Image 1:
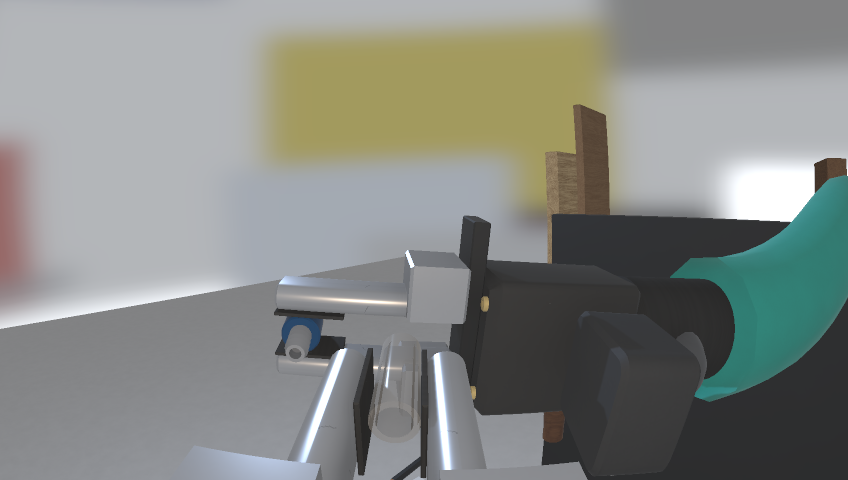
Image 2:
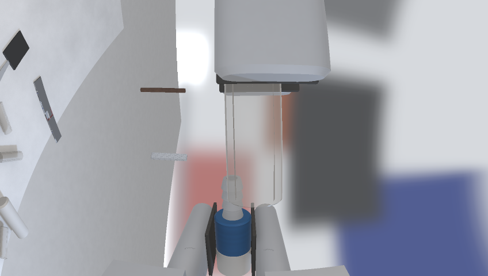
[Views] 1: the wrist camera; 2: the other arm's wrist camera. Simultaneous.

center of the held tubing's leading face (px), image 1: x=401, y=349
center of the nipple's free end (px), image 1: x=295, y=353
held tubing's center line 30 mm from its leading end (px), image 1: x=396, y=405
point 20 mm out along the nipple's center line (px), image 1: x=286, y=384
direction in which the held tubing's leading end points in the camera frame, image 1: [-0.01, -0.19, 0.98]
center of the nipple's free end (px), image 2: x=231, y=178
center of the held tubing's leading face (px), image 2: x=255, y=198
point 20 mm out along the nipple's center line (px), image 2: x=231, y=120
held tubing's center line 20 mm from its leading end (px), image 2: x=253, y=102
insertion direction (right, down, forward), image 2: [0.00, 0.97, 0.23]
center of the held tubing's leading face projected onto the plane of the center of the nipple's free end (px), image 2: x=254, y=231
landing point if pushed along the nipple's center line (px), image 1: x=398, y=338

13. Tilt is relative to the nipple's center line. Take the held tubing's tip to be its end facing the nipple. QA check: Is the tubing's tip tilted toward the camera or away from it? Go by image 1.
The tip is tilted 2° toward the camera.

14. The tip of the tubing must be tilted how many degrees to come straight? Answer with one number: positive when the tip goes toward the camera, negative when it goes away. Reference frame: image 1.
-2°

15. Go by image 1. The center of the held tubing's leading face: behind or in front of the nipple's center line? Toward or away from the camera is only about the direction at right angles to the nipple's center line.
in front

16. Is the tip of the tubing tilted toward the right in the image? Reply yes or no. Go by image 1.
yes

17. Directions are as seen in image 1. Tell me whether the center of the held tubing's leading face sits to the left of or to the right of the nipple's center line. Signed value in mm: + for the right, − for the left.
+32

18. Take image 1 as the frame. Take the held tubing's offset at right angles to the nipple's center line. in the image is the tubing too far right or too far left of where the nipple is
too far right

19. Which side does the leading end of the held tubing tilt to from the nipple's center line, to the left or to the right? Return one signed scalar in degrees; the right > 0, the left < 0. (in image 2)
+1
